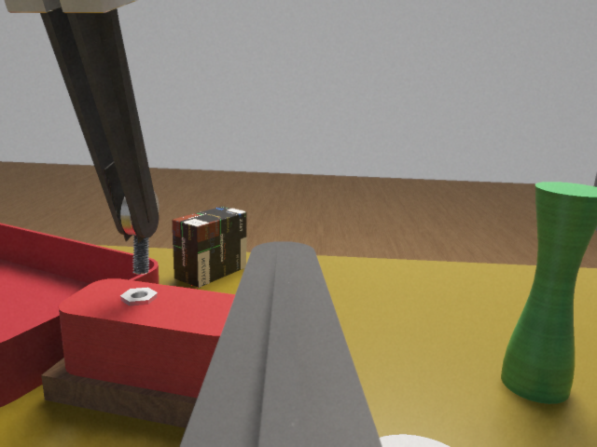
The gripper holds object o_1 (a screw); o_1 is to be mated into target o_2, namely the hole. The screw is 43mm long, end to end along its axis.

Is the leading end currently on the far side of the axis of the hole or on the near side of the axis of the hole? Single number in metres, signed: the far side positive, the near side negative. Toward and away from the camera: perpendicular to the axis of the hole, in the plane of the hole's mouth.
-0.0013
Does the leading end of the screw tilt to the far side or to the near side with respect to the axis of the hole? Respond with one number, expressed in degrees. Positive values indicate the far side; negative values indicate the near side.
-8
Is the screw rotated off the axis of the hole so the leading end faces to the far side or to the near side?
near side
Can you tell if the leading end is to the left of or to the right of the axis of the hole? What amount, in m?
0.0017 m right
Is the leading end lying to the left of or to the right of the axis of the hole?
right
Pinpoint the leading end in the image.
(141, 272)
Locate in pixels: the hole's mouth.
(138, 294)
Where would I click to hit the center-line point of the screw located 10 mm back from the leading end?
(141, 253)
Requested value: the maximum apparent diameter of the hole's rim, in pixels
17
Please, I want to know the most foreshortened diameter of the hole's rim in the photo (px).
7
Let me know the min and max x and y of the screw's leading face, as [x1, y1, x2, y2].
[133, 270, 148, 274]
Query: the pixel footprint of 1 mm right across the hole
2.0
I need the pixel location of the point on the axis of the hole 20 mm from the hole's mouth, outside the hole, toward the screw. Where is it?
(136, 258)
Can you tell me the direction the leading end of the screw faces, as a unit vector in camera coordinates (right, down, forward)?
[-0.05, 0.99, 0.14]
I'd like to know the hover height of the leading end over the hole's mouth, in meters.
0.0126
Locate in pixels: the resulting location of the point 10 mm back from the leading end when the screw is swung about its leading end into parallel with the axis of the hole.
(140, 254)
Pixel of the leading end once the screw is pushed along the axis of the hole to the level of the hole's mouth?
(142, 294)
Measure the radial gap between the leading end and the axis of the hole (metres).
0.0021
